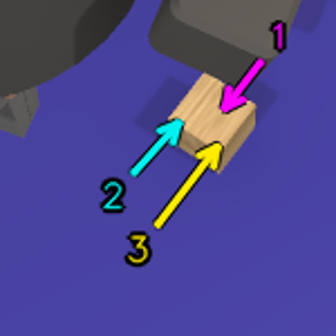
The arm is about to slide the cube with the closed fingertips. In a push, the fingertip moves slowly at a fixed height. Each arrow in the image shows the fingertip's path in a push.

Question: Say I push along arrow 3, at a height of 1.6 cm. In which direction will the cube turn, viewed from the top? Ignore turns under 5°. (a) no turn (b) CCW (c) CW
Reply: b

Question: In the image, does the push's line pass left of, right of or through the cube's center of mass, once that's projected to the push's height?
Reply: Right of it

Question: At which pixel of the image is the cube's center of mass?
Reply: [212, 123]

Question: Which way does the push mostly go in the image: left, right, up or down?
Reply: up

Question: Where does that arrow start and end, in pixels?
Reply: From [157, 224] to [217, 146]
